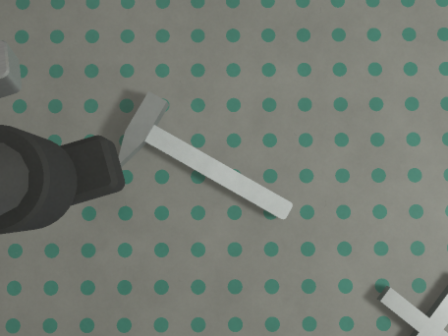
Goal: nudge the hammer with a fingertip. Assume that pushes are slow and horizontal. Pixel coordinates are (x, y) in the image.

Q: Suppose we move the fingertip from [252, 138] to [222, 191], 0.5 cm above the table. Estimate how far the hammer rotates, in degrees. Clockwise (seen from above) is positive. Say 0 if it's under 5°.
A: 19
